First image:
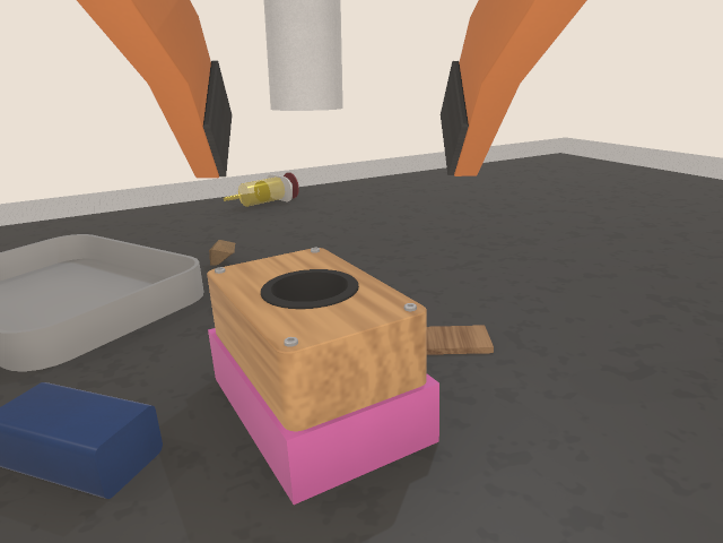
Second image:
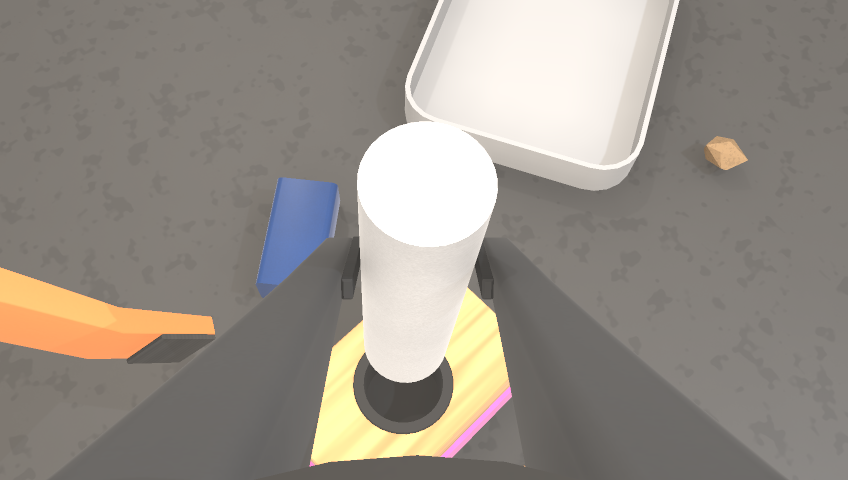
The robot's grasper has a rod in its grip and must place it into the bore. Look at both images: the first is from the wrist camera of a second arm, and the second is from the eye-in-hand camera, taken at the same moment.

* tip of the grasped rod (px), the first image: (307, 108)
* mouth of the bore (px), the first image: (309, 286)
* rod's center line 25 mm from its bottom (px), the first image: (303, 29)
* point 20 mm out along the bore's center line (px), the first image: (305, 236)
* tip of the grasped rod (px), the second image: (405, 341)
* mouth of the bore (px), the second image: (403, 382)
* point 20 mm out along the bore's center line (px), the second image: (403, 368)
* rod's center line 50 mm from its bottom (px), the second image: (413, 284)
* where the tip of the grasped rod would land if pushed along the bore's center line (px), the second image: (404, 393)
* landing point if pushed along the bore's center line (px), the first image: (320, 286)
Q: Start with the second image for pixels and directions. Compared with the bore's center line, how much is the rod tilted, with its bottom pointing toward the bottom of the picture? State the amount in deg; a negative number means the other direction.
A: -1
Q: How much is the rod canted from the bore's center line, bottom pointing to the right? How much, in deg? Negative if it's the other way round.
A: -2
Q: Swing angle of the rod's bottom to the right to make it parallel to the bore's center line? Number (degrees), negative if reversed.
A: +2
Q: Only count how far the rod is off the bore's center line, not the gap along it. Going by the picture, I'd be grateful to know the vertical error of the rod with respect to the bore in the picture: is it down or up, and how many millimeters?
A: Down, 4.1 mm
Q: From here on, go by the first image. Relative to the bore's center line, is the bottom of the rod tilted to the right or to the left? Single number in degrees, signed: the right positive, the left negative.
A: -2
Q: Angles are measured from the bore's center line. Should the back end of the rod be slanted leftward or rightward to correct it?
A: It should be slanted leftward.
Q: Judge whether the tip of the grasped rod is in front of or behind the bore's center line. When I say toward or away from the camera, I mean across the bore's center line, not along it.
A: in front
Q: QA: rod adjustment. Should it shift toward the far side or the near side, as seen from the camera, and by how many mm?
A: Far side, 1.1 mm
